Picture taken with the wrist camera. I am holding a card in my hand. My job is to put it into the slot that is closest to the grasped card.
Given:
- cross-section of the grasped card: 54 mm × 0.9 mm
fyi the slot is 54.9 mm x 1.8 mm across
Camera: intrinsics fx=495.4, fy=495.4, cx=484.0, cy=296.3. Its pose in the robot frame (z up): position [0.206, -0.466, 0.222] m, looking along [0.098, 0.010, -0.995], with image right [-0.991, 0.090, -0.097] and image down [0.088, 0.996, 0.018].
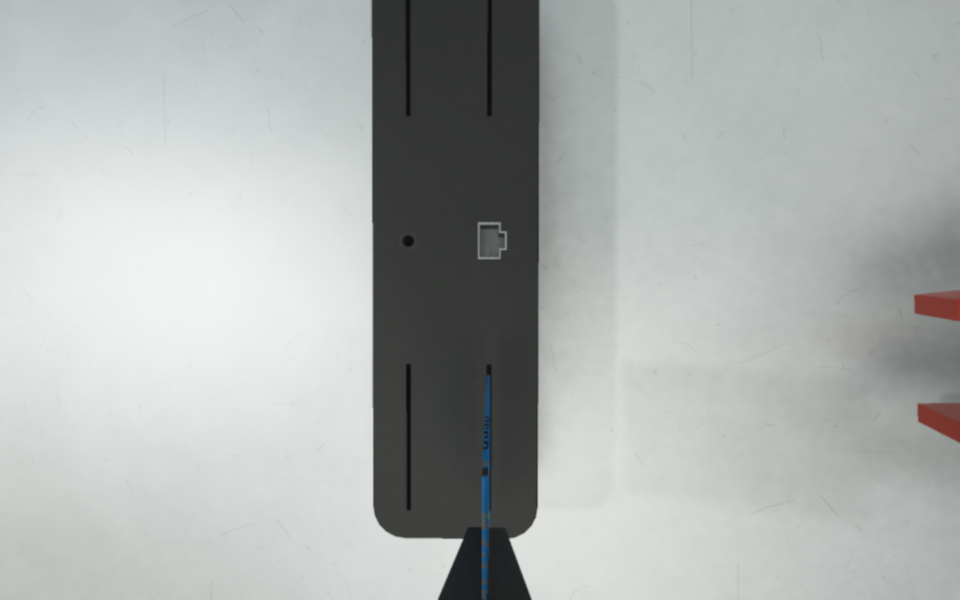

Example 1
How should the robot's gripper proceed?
It's lined up and straight, so push it straight in.
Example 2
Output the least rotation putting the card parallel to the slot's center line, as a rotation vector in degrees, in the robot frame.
[0, 0, 0]
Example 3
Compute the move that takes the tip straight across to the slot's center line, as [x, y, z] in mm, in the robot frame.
[0.0, 0.0, 0.0]
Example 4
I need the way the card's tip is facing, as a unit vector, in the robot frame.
[0.08, 0.00, -1.00]
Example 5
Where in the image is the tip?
(488, 455)
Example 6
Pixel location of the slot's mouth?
(488, 437)
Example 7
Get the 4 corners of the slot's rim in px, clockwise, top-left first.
(486, 366), (491, 366), (491, 509), (486, 509)
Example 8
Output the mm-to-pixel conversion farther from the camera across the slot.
2.7
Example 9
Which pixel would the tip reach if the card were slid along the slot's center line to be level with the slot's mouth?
(488, 437)
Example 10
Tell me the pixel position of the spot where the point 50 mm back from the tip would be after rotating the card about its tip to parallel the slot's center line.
(486, 529)
